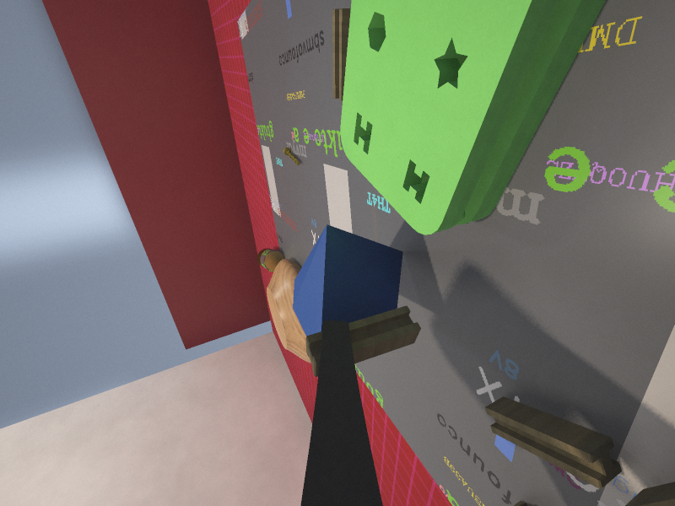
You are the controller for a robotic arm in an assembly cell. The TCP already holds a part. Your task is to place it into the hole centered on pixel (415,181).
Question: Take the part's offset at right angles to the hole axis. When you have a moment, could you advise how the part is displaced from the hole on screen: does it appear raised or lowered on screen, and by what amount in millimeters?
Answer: Lowered, 40 mm

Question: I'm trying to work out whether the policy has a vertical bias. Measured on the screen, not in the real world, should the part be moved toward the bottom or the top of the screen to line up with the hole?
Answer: Top

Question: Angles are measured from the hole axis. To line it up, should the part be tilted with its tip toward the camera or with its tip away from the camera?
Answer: Tilt it 4° with its tip away from the camera.

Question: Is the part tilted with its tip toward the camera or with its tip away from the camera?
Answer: It's tilted 4° with its tip toward the camera.

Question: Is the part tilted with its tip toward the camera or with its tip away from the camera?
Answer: It's tilted 4° with its tip toward the camera.

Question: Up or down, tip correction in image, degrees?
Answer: Up 3°

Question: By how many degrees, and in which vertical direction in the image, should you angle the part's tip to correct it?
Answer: 3° up

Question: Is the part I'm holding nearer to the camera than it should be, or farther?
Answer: It's farther than it should be.

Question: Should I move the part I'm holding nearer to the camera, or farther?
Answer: I should move it nearer.
